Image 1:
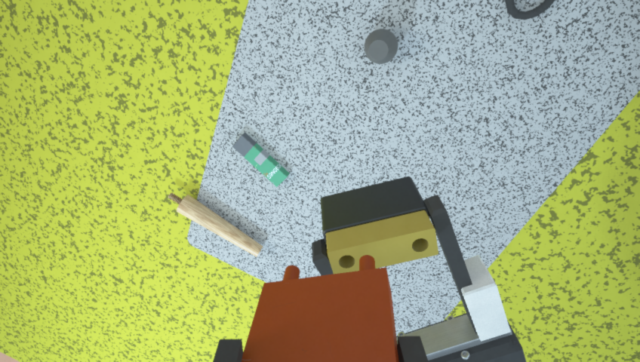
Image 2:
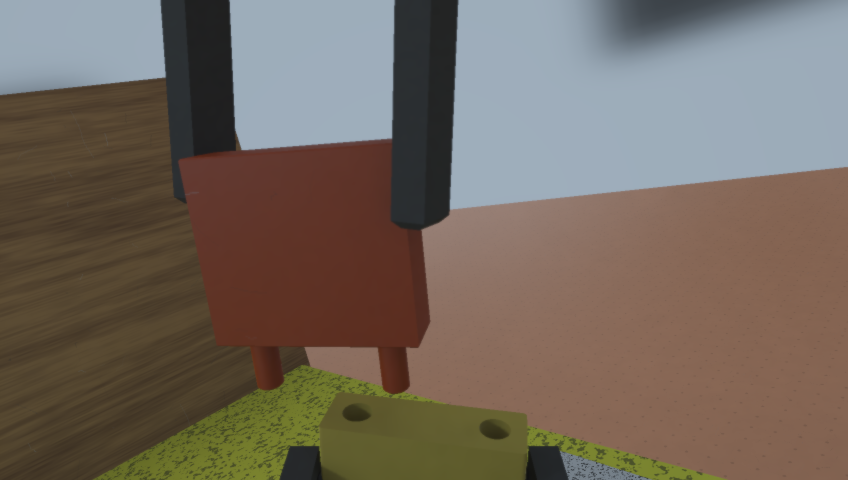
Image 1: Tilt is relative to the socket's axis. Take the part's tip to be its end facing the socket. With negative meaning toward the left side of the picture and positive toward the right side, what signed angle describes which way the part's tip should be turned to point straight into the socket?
-6°

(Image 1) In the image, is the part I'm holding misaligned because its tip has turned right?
Yes

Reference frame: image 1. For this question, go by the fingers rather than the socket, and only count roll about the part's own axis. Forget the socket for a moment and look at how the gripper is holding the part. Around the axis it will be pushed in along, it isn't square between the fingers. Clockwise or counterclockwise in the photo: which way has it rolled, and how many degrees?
counterclockwise, 13 degrees

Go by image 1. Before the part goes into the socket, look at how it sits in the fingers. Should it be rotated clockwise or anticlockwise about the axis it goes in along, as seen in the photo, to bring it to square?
It should be rotated clockwise.

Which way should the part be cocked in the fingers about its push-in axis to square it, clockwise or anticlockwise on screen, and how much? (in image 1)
clockwise, 13°

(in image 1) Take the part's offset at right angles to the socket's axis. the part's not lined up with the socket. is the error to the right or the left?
to the left

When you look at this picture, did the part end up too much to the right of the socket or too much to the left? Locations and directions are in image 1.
left

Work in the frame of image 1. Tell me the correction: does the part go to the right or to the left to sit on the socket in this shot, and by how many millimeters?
To the right, 25.7 millimeters
